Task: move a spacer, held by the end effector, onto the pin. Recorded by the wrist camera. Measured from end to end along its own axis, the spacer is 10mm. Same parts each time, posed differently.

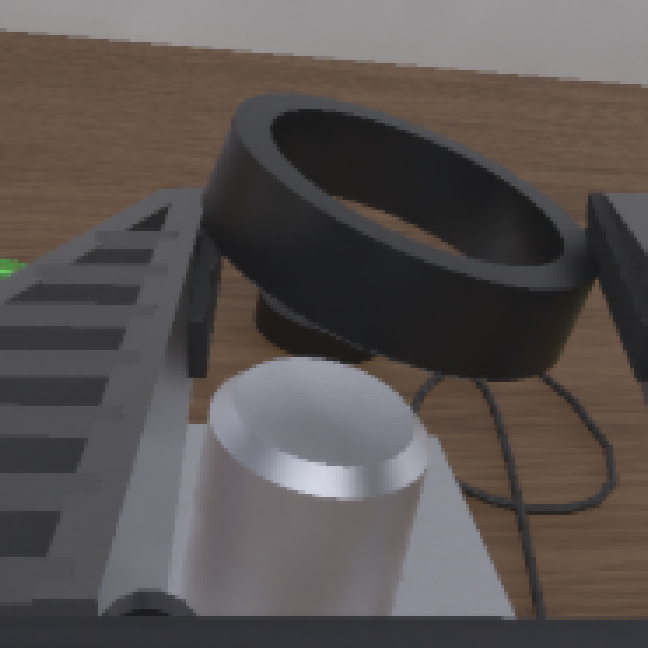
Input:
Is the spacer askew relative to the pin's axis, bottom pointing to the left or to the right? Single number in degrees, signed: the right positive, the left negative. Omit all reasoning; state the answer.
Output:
-10.0
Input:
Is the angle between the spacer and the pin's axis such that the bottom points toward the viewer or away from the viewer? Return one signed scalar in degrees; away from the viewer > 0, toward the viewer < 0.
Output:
-3.8

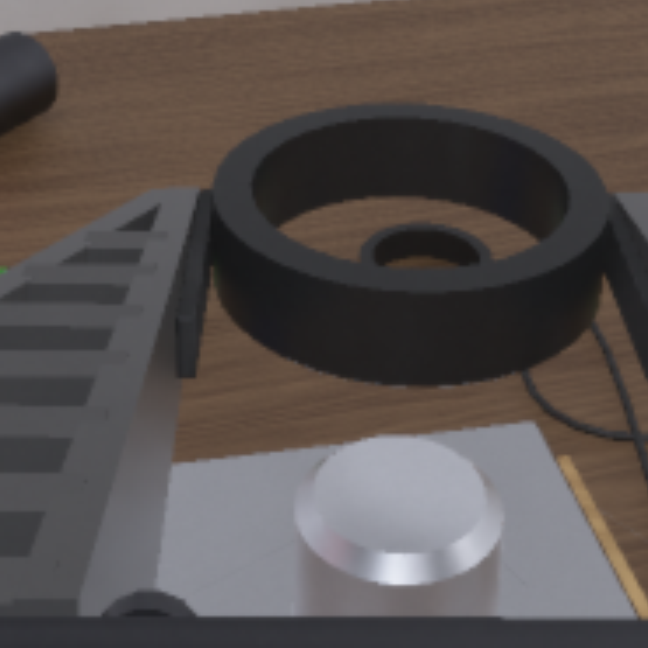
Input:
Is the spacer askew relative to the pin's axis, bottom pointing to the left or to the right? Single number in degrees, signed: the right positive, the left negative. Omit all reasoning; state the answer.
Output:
-0.1
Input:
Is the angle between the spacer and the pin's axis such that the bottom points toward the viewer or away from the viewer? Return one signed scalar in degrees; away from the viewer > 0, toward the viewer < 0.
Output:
0.0

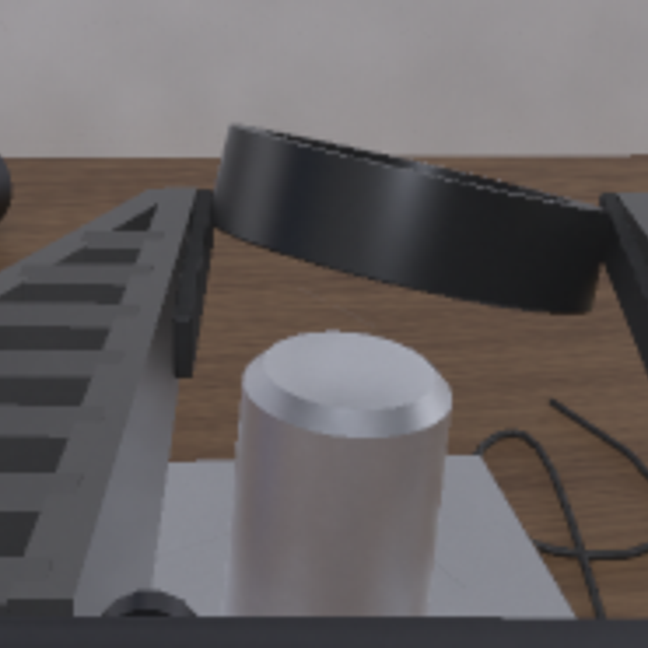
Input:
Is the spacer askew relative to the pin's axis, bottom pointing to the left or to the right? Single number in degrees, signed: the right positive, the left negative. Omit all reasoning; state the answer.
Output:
-6.7
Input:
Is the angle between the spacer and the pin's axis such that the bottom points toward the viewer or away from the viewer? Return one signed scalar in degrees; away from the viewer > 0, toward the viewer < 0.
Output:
-14.8

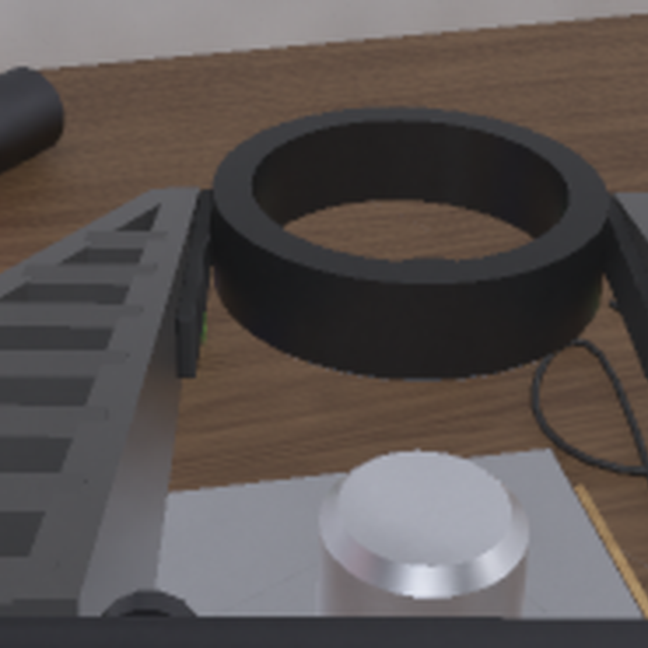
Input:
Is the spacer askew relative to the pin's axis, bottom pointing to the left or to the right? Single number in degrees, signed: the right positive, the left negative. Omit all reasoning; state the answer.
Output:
-0.1
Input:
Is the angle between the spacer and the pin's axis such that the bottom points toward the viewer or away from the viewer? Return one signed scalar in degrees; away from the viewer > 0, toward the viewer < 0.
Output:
0.1

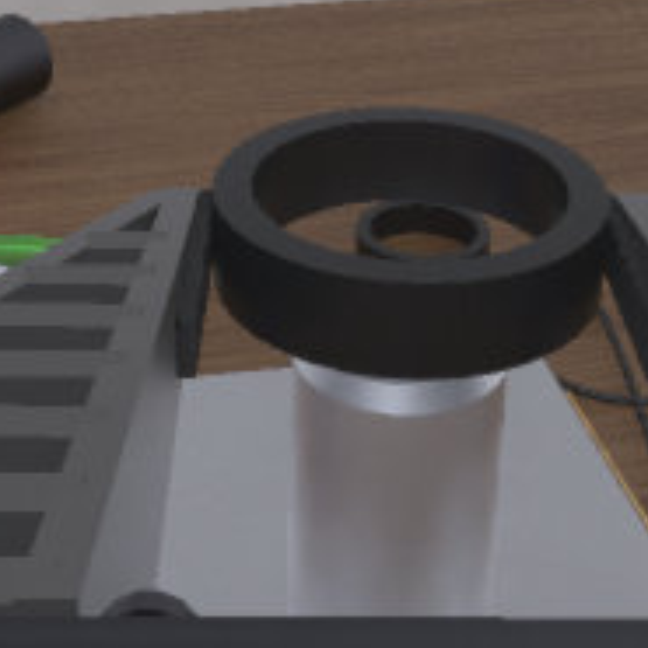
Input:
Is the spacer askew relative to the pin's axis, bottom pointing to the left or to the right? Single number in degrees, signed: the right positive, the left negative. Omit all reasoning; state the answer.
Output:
0.5
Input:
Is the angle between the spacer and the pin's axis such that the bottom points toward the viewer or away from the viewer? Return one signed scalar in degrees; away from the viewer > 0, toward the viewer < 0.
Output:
0.1

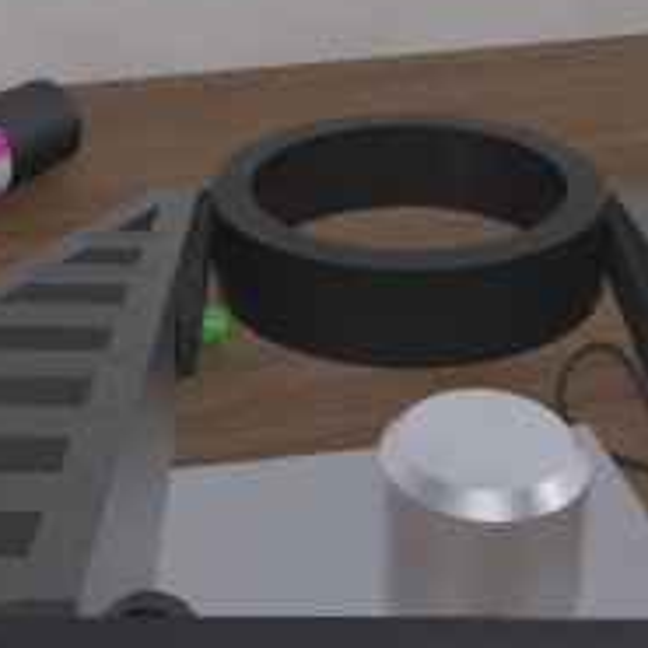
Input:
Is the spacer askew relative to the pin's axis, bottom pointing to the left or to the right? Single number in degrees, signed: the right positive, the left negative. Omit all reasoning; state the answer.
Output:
1.7
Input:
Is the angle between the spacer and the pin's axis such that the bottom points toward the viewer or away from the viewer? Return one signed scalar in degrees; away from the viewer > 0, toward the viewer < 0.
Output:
-1.0
